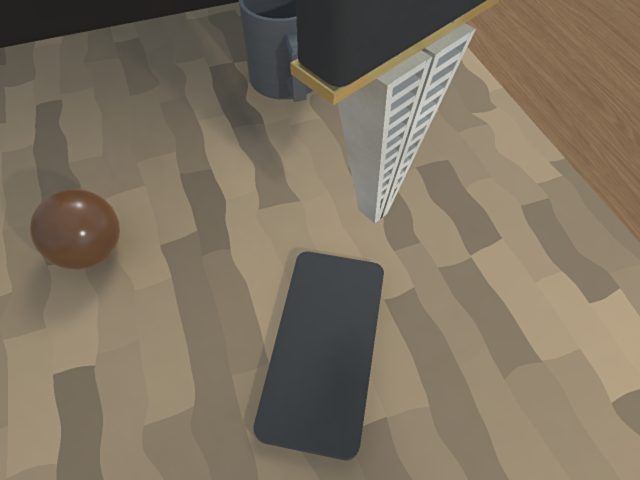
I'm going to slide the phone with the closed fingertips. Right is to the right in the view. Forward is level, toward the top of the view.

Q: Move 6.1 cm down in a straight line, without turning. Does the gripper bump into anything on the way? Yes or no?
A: No
